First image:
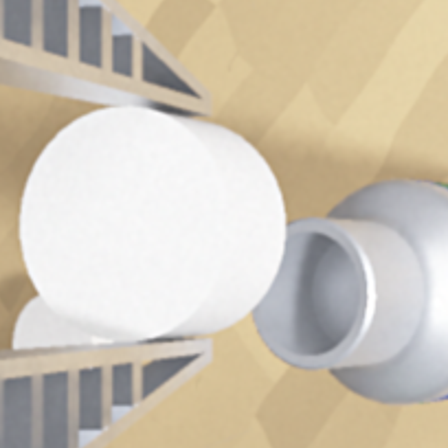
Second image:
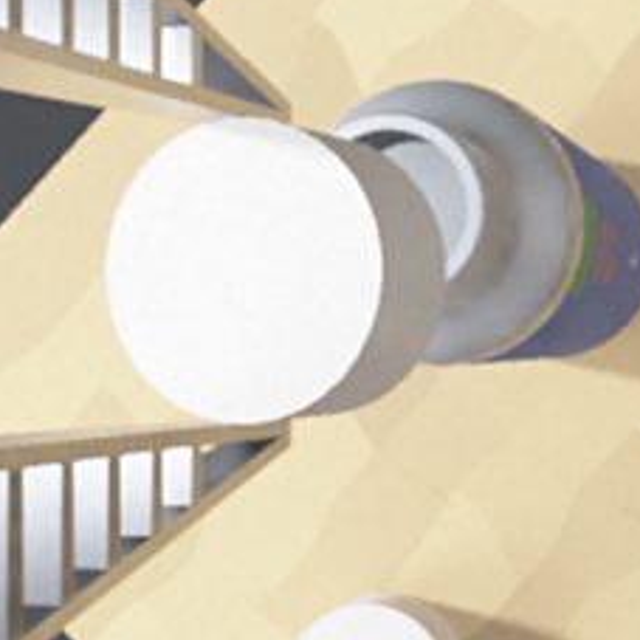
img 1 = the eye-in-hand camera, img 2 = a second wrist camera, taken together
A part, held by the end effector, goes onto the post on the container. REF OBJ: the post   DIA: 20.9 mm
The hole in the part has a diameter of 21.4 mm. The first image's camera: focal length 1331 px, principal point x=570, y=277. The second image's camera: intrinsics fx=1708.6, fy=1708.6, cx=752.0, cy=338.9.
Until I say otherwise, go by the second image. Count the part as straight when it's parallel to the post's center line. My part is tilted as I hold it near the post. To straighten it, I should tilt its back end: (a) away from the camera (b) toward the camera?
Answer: b
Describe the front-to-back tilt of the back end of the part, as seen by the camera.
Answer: Leaning away from the camera
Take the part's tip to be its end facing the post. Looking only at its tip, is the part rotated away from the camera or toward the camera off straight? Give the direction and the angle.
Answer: Toward the camera, 11°
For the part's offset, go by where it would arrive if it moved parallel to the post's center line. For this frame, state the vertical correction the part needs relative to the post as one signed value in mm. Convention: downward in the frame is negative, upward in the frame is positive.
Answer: +7.9 mm
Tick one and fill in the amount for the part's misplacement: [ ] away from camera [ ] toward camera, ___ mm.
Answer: Toward camera, 1.6 mm
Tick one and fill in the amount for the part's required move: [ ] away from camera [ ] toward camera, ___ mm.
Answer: Away from camera, 1.6 mm
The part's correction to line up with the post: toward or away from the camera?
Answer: Away
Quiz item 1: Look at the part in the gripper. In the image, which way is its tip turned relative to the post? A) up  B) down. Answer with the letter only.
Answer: A
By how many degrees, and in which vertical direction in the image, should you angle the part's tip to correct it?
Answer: 2° down
